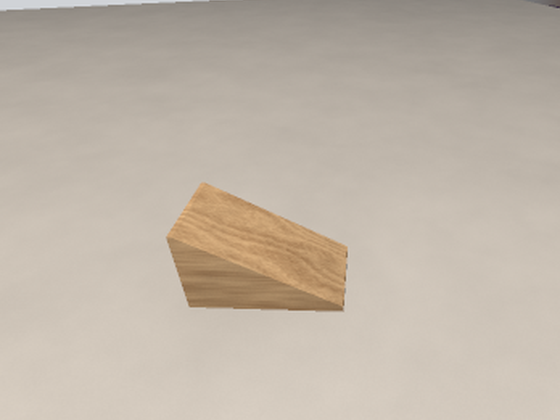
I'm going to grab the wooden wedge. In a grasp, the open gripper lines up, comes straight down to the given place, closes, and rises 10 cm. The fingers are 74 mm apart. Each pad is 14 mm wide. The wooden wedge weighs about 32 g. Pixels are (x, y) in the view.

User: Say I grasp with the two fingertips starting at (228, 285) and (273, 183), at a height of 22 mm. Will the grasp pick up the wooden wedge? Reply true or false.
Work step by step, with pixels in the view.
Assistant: Way in: clear.
The fingers overlap it by 8 mm from their tips.
Width at the pads: 38 mm
Once gripped, the pads press on it head-on.
Weight: about 32 g
Center of mass: (250, 254), 0 mm horizontally from the middle of where it's gripped
The pads can hold that.
Answer: true
